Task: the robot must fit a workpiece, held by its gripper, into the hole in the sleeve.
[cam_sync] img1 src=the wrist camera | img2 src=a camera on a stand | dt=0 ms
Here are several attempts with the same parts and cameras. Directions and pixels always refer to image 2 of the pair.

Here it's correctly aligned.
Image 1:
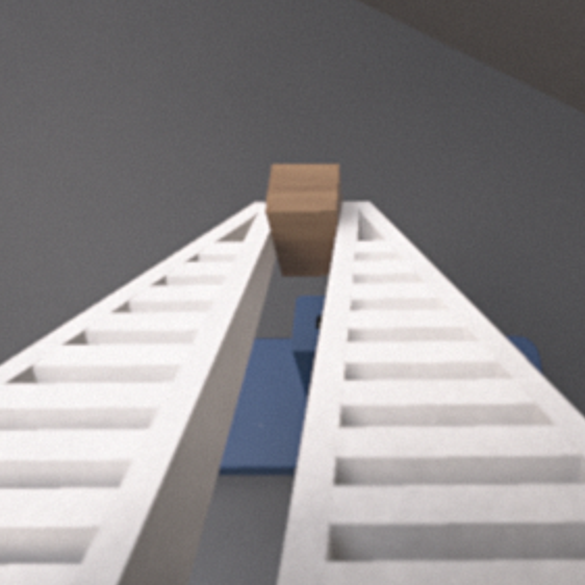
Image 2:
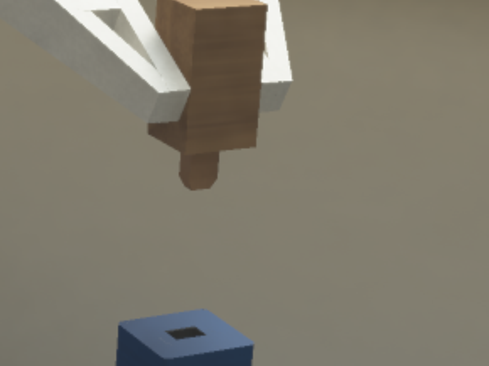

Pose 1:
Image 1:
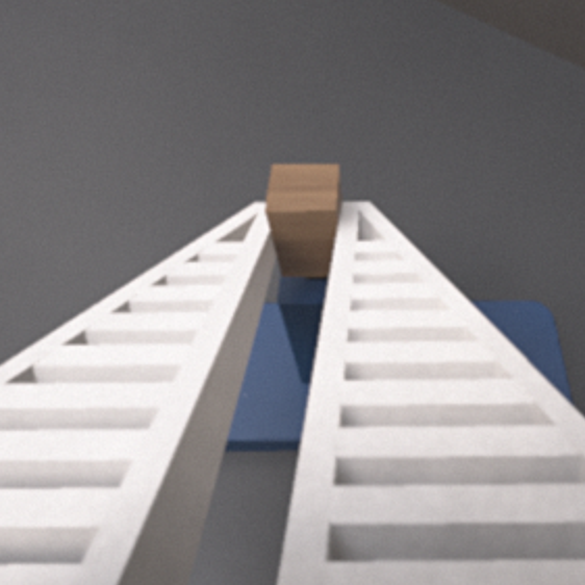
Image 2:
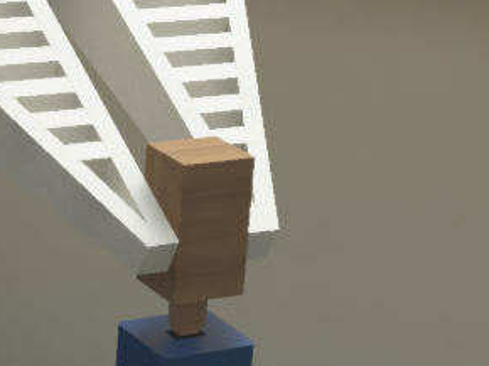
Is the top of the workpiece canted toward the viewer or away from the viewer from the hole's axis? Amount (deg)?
0.1° toward
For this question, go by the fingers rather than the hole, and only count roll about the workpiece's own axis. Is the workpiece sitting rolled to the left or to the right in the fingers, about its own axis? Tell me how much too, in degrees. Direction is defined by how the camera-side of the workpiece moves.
0.0°
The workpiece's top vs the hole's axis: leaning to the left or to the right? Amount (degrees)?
0.1° right
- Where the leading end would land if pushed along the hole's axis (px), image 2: (185, 333)
